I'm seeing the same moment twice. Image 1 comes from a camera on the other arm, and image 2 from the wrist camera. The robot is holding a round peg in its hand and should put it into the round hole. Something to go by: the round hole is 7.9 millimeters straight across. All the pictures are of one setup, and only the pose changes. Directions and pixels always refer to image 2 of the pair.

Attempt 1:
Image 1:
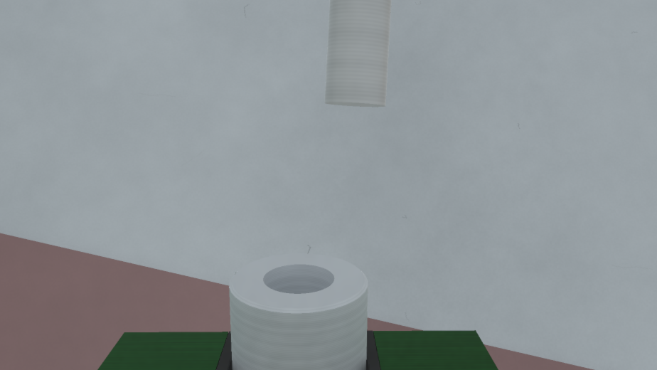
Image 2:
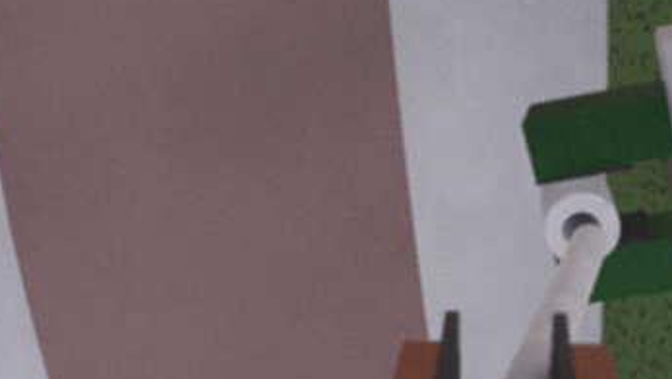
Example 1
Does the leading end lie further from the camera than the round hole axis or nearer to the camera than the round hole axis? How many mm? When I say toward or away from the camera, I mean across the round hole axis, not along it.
nearer, 6 mm
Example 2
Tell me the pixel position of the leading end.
[589, 241]
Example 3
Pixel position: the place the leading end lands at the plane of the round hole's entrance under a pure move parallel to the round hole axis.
[580, 202]

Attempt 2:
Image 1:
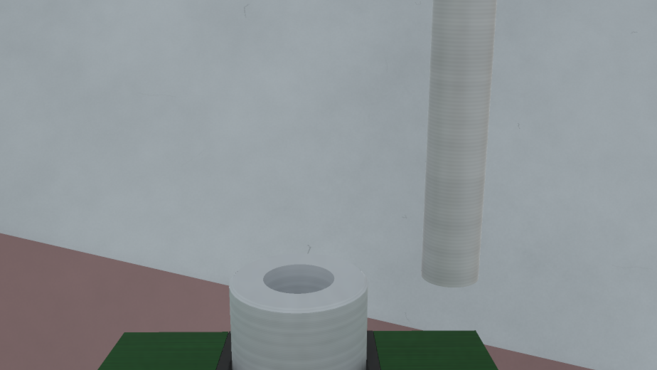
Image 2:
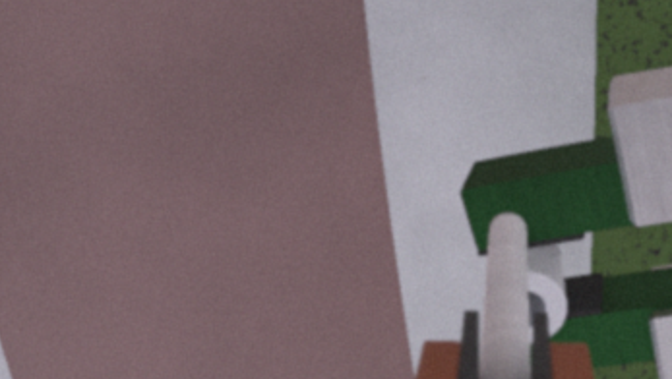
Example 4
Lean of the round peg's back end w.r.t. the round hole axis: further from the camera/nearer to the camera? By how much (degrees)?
0°
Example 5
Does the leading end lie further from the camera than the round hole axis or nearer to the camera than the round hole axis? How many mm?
nearer, 16 mm
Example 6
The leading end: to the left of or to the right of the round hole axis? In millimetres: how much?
left, 3 mm
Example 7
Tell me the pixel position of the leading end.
[507, 229]
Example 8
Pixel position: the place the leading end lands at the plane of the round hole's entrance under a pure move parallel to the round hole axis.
[508, 228]

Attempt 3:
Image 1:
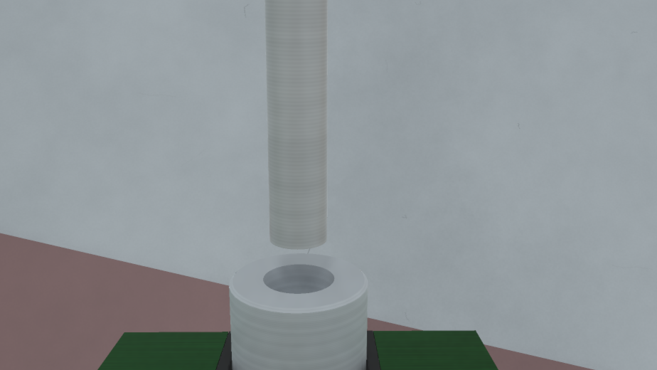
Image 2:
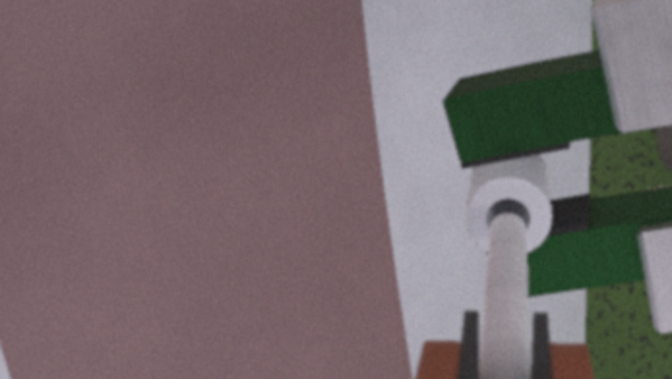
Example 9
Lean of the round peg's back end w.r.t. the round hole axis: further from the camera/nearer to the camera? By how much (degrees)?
0°
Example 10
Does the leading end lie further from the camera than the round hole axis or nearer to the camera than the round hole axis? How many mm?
0 mm
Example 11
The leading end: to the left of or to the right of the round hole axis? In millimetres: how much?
0 mm
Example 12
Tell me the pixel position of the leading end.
[507, 229]
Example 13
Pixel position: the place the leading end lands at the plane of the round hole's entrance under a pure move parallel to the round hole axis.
[508, 219]

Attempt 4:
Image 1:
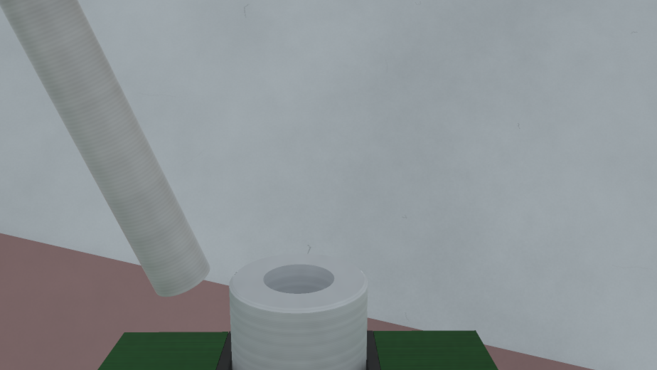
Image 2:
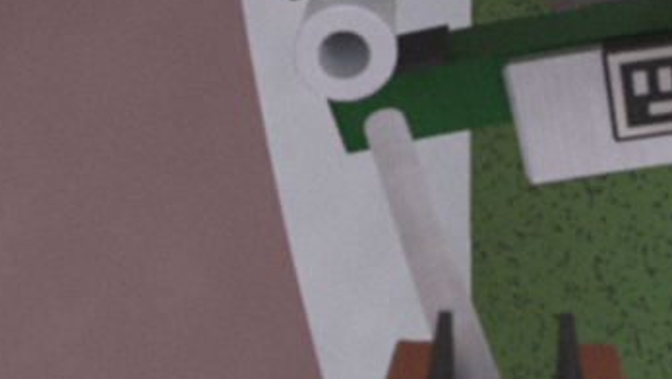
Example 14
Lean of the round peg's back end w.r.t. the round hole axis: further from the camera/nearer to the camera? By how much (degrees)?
further, 16°
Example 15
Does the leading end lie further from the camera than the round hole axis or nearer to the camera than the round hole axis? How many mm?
further, 10 mm
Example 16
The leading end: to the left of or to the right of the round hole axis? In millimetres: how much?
right, 7 mm
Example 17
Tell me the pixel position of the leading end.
[384, 124]
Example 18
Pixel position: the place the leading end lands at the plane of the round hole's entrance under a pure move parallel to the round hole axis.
[384, 120]
